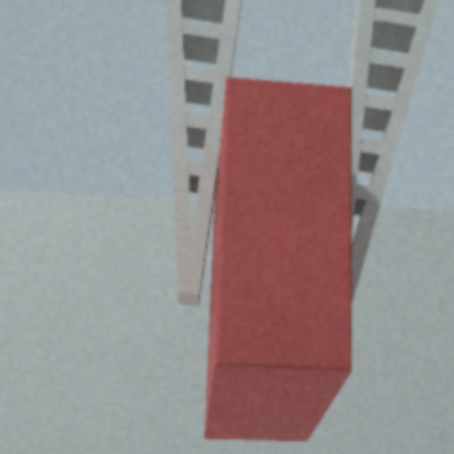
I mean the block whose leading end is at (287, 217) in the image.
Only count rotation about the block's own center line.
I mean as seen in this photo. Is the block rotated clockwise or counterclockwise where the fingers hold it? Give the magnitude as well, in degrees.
5° counterclockwise
